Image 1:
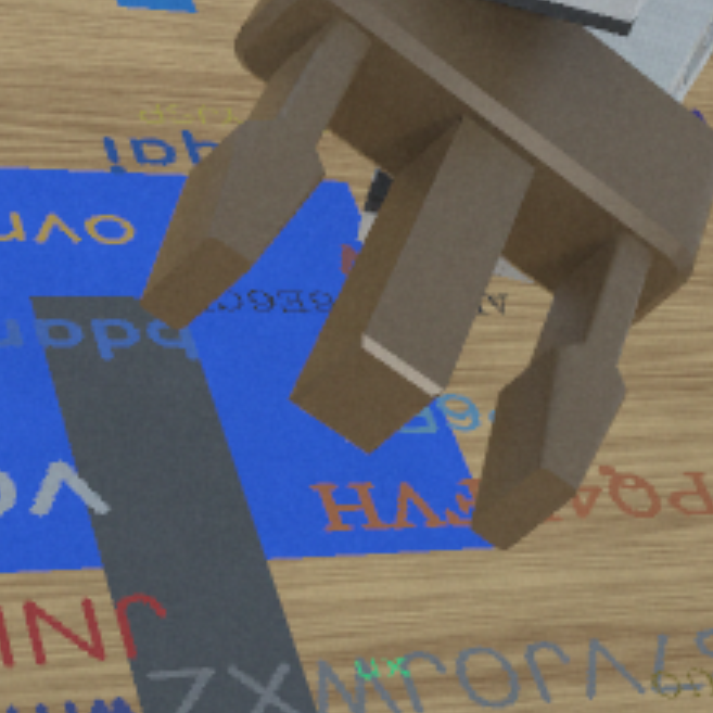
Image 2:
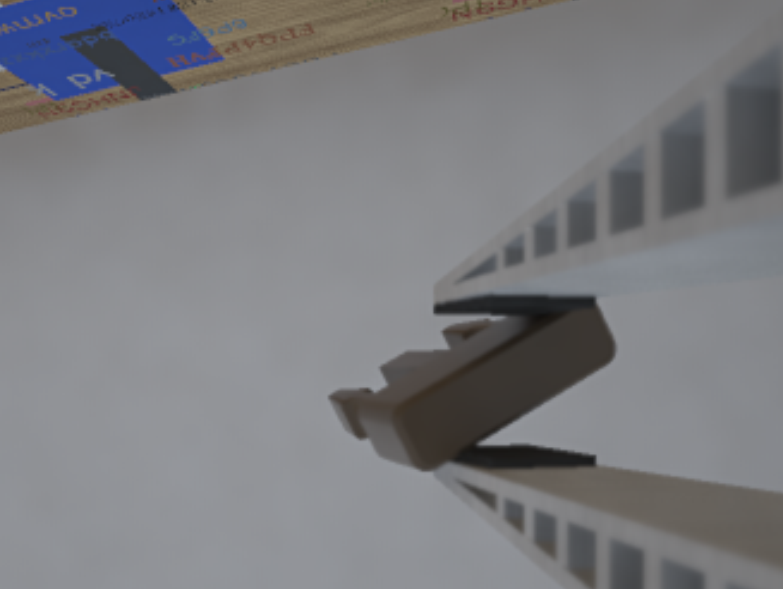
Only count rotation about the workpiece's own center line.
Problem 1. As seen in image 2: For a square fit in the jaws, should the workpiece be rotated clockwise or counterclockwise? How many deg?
Clockwise, 29°

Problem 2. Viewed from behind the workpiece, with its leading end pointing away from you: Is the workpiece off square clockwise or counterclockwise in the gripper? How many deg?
Counterclockwise, 29°

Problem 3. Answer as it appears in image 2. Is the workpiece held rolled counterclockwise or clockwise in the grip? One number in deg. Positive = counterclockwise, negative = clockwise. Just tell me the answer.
29

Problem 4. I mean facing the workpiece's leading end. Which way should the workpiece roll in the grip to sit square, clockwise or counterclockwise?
Counterclockwise
